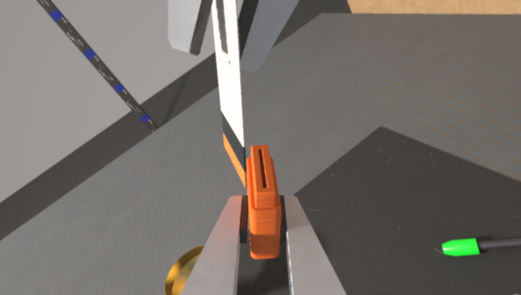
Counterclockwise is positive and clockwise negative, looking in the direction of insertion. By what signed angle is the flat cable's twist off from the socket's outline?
+15°
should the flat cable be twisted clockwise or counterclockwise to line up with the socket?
clockwise
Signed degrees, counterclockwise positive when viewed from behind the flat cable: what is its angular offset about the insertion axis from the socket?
+15
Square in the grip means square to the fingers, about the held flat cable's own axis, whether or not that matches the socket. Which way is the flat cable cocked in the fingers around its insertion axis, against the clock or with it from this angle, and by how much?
Against the clock, 12°
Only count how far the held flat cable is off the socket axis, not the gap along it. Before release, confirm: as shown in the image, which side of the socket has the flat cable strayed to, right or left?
Left
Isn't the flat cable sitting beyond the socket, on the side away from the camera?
No
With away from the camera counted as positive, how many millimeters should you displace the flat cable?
13.4 mm
